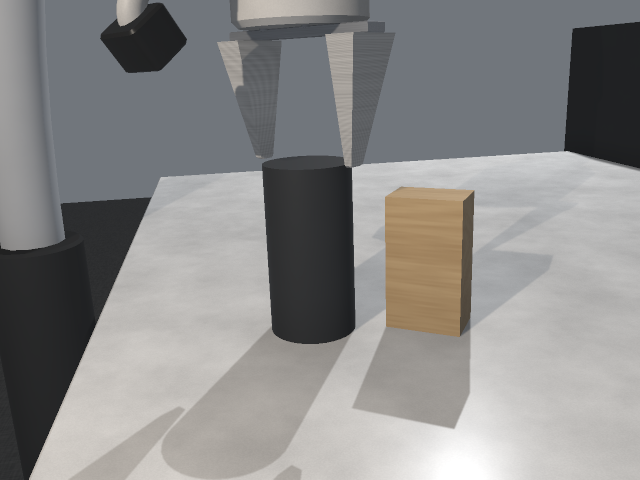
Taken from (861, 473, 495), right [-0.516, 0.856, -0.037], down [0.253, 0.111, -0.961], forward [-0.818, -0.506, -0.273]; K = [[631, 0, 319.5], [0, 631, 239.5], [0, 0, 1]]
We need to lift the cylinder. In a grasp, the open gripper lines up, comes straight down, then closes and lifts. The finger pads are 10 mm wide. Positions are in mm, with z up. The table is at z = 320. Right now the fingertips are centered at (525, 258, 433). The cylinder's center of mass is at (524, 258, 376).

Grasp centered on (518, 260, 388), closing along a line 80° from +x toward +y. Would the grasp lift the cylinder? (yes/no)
yes
